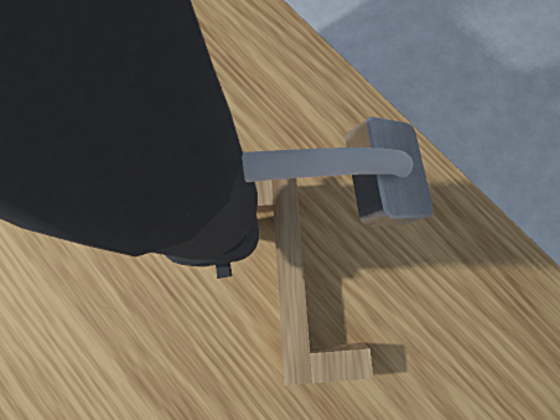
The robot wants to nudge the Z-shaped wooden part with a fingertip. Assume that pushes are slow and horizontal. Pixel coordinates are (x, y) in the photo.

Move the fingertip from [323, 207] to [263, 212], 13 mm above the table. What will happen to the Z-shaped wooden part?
It slides, and turns counterclockwise by about 20° (seen from above).

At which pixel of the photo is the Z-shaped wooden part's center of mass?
[291, 276]

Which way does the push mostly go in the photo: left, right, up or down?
left
